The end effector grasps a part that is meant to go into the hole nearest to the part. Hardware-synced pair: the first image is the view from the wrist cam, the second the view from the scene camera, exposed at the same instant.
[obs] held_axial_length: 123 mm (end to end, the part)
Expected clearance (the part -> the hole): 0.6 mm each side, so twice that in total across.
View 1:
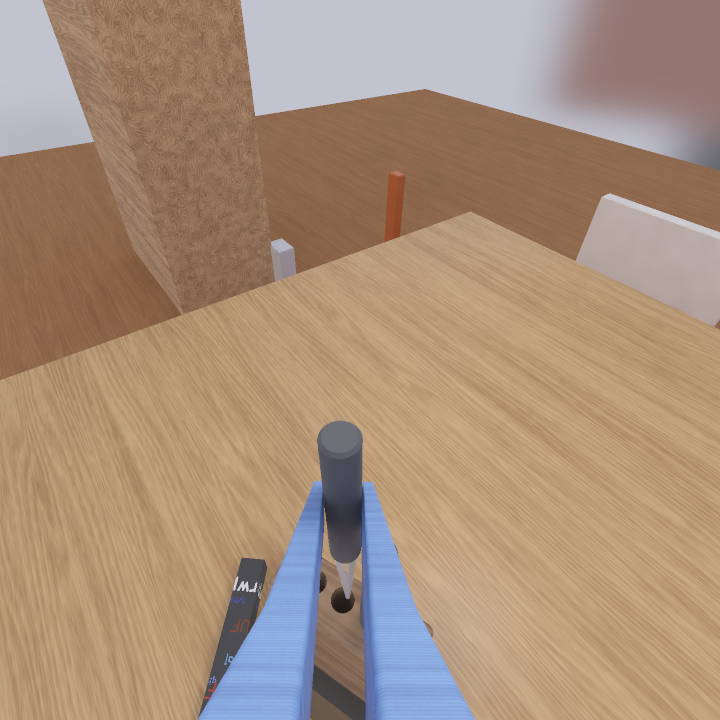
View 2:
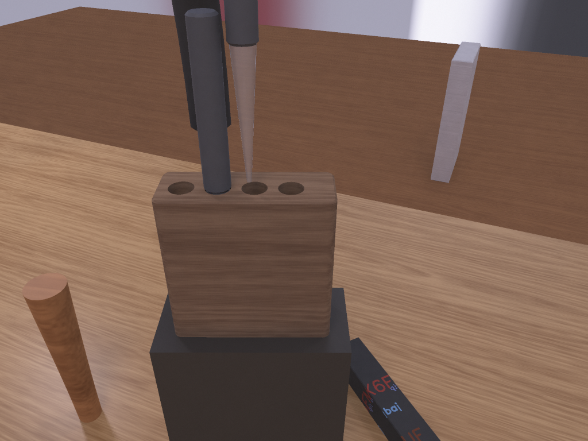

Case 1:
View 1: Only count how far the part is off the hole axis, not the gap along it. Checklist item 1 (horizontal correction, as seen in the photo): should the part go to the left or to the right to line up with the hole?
Left
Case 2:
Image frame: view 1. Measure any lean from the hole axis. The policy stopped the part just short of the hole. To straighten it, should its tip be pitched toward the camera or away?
Its tip should be pitched toward the camera.
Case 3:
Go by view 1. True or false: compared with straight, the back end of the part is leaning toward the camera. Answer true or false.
true
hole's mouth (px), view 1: (342, 599)
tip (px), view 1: (347, 596)
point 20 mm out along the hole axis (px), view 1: (342, 583)
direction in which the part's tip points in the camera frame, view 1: [0.00, 0.71, 0.70]
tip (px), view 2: (249, 181)
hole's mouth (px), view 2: (254, 188)
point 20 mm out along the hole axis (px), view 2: (252, 143)
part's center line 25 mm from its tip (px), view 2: (246, 122)
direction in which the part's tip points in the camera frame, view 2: [0.00, 0.86, 0.52]
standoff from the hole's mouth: 4 mm
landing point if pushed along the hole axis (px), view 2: (249, 189)
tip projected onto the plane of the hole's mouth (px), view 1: (347, 599)
